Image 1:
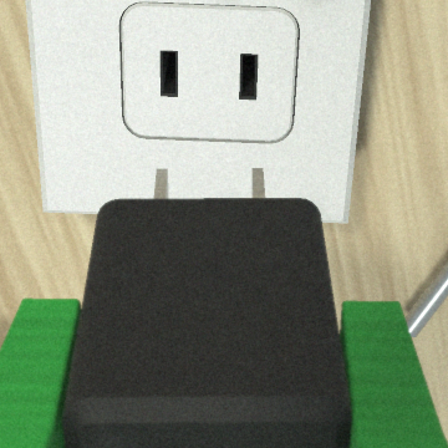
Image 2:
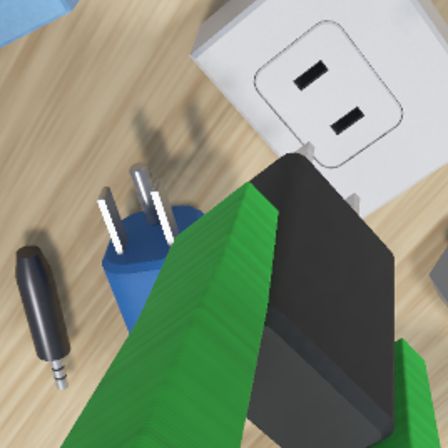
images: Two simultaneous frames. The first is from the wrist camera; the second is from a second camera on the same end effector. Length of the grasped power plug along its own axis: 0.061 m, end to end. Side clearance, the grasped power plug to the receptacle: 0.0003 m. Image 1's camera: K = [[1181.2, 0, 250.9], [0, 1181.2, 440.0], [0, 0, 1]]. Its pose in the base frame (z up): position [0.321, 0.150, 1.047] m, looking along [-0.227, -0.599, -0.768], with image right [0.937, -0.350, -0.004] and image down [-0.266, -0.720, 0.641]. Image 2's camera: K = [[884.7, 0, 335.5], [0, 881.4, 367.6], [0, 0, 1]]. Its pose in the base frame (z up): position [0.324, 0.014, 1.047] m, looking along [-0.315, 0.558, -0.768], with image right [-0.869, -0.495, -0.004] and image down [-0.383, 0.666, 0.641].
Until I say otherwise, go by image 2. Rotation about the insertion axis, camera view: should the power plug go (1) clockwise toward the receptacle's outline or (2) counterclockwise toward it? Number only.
1
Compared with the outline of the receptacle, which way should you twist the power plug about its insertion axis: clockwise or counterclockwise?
Twist it clockwise.
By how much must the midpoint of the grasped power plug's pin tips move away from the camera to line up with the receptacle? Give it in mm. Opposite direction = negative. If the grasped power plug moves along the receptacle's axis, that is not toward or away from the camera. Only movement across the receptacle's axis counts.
1.0
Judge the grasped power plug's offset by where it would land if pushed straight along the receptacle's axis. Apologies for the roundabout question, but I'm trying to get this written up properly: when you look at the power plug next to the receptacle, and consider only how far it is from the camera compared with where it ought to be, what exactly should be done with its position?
Move it farther from the camera
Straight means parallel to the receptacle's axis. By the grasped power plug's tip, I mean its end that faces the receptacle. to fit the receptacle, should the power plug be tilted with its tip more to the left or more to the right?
left
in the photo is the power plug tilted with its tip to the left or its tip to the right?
right
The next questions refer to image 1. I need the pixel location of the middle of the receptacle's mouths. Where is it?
[208, 75]
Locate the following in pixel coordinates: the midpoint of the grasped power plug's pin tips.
[210, 188]
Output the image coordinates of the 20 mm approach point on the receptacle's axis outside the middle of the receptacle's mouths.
[204, 130]
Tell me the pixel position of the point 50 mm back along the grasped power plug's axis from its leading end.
[209, 407]
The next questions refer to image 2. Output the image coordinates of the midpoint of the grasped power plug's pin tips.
[321, 178]
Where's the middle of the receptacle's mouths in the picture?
[329, 98]
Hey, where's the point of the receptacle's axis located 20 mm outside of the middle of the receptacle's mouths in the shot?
[328, 139]
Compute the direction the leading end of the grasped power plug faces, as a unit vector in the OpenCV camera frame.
[0.05, -0.64, 0.77]
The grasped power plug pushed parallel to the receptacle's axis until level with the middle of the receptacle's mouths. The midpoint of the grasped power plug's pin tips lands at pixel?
[324, 94]
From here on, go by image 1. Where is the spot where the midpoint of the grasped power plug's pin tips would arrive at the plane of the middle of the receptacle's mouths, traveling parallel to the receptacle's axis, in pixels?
[217, 75]
